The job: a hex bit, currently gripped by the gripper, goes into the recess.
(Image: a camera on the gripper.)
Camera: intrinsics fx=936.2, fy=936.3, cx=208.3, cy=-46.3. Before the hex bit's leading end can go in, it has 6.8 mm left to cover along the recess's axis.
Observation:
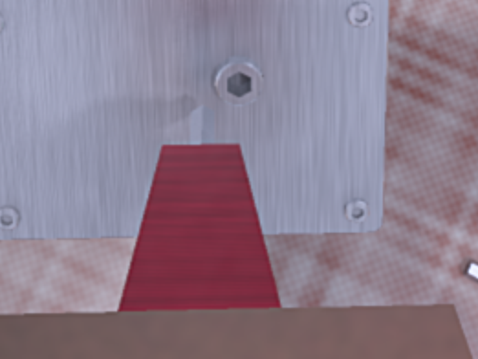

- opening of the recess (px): [239, 84]
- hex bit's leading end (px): [203, 116]
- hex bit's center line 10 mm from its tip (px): [202, 138]
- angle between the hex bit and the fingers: 11°
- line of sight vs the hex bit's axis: 21°
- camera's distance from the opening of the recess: 17.5 cm
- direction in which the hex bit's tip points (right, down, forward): [0.01, -0.19, 0.98]
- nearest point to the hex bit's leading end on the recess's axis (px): [240, 99]
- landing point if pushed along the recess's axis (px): [203, 101]
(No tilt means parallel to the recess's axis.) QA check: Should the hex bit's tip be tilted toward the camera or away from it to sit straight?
The tip should be tilted 3° toward the camera.
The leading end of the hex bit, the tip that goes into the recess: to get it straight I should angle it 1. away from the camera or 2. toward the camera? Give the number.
2
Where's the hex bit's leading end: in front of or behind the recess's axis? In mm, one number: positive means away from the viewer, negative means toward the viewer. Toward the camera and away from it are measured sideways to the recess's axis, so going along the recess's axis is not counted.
3.1
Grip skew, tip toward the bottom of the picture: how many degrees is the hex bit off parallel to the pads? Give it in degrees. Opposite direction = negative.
11
